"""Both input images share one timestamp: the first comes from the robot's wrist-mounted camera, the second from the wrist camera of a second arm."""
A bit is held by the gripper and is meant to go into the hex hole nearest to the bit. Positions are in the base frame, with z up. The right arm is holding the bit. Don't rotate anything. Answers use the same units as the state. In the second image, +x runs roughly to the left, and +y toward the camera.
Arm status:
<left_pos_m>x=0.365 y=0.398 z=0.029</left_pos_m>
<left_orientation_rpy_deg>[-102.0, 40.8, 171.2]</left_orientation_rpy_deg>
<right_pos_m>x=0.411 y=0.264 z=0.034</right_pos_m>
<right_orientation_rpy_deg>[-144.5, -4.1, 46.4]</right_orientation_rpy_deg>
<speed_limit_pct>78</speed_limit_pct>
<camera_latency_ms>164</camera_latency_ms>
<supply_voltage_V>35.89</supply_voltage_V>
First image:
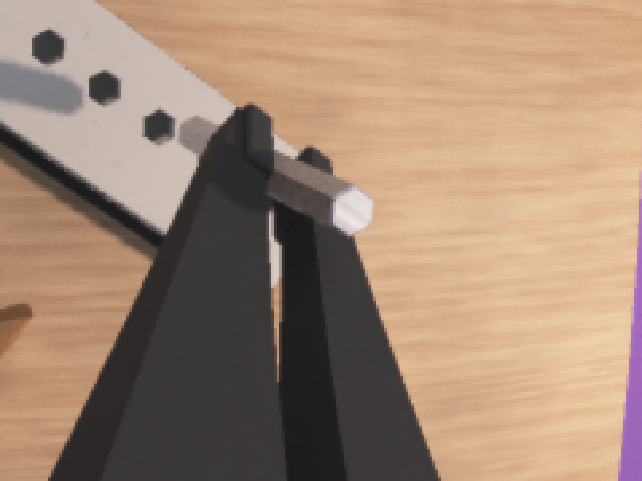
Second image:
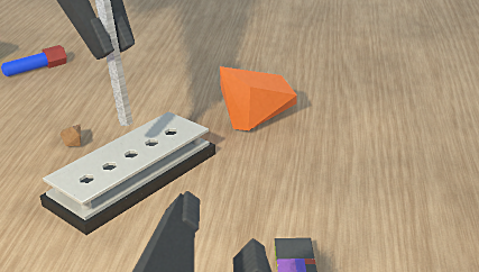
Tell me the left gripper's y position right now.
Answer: 0.398 m
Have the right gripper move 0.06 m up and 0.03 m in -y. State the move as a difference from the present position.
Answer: x=0.000 y=-0.030 z=0.060
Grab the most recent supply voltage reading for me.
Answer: 35.89 V
